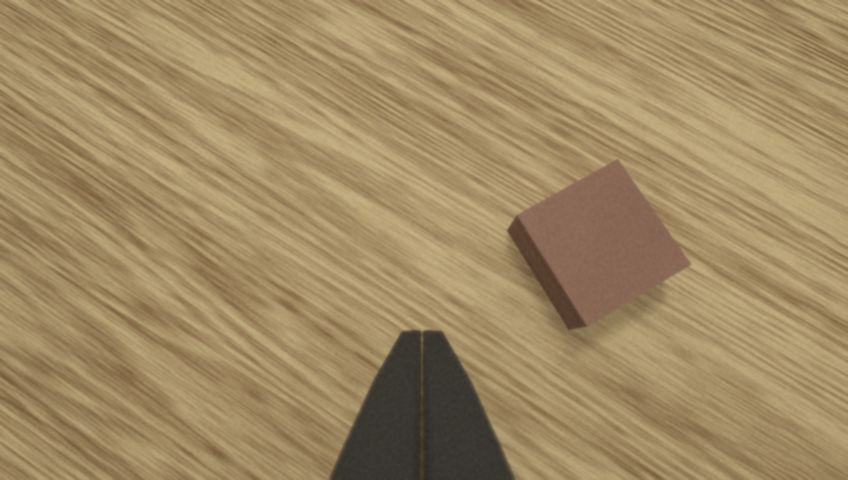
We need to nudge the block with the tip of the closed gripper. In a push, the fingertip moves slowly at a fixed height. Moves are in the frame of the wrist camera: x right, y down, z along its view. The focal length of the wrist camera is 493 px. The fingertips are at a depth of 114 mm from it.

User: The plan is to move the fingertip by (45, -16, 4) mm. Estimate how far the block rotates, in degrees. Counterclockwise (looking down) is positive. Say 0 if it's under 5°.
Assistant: 37
